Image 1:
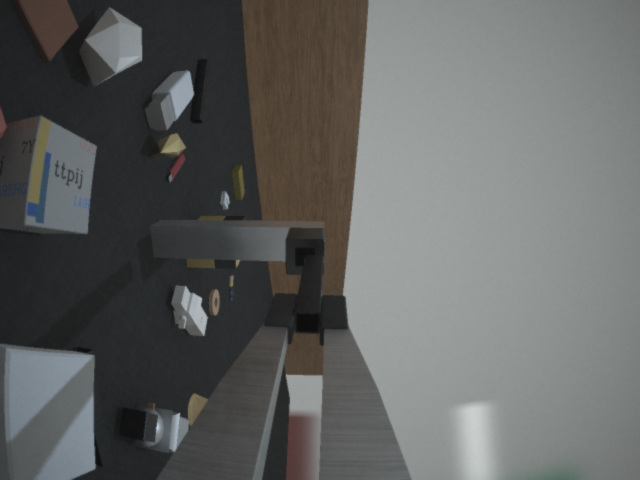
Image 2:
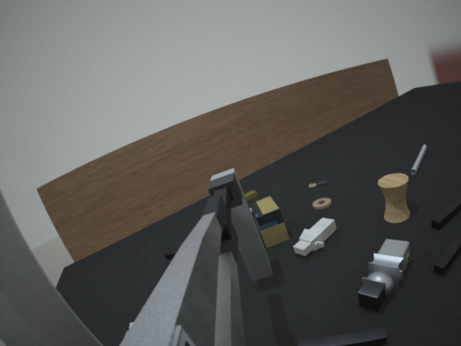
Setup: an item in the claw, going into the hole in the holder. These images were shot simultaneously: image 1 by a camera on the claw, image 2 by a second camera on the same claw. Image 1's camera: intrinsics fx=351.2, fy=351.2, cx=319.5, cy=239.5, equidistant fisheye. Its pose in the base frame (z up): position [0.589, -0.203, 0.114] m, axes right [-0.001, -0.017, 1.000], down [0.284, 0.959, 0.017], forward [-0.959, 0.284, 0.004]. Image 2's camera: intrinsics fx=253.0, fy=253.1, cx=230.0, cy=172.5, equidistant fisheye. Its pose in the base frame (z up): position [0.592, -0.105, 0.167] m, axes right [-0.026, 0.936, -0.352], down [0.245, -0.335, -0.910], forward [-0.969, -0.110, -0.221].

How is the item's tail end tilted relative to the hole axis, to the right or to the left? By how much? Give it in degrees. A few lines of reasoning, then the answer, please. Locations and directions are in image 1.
Tip at (313, 263)
50 mm back along its center line: (308, 309)
If it were straight, that would be at (311, 306)
The difference has a component of 2.8 px to the left
At about 2.44 px/mm, that's 2.8 / 2.44 = 1.1 mm
Its tail end leans asin(1.1 / 50) = 1° that way, so its tip points to the right
So: Left, 1°

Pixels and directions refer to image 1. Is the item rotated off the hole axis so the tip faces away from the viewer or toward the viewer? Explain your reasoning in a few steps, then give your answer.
If it were straight, the item would be seen about 20° from end-on
It's seen about 22° from end-on
Its tail end leans 22 - 20 = 2° away from the viewer, so its tip points toward the viewer
So: Toward
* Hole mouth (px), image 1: (305, 257)
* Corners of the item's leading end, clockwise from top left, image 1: (304, 254), (323, 255), (322, 272), (304, 271)
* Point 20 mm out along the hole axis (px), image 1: (303, 269)
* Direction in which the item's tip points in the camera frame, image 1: [0.03, -0.31, 0.95]
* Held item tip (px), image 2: (222, 195)
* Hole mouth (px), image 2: (225, 196)
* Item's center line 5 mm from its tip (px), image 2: (222, 197)
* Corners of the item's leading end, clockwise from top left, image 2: (214, 191), (226, 187), (231, 198), (218, 202)
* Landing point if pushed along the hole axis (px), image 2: (223, 191)
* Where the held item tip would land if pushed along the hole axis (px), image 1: (314, 257)

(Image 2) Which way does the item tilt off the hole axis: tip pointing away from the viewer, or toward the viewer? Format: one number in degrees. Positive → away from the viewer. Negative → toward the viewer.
0
